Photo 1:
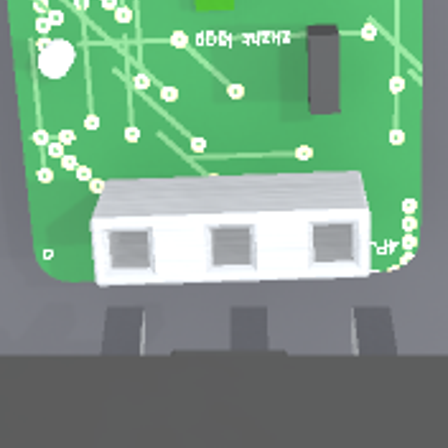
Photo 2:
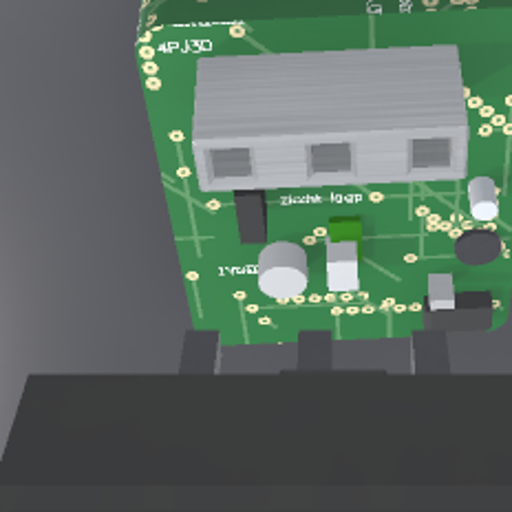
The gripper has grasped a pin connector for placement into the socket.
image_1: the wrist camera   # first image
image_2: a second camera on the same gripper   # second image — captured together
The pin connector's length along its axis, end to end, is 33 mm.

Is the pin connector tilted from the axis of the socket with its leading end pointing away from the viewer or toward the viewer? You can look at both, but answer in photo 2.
Away
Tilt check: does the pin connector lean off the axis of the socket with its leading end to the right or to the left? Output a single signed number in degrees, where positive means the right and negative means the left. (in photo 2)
1
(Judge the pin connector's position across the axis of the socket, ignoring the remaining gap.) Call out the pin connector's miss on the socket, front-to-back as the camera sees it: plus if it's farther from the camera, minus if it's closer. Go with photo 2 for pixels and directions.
+1.9 mm
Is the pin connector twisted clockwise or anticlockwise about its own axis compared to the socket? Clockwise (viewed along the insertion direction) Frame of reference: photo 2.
Clockwise
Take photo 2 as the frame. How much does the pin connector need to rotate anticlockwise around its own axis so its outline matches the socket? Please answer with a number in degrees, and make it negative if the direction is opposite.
3
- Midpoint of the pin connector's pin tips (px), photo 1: [248, 321]
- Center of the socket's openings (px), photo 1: [230, 248]
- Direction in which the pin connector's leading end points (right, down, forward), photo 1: [0.00, -0.60, 0.80]
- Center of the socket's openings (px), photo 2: [331, 162]
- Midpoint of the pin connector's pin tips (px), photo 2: [315, 342]
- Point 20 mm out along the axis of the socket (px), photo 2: [335, 288]
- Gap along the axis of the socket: 26.0 mm
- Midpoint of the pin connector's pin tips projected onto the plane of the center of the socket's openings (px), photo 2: [312, 173]
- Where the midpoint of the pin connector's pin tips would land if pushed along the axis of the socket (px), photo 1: [250, 233]
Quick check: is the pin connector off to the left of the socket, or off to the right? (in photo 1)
It's off to the right.
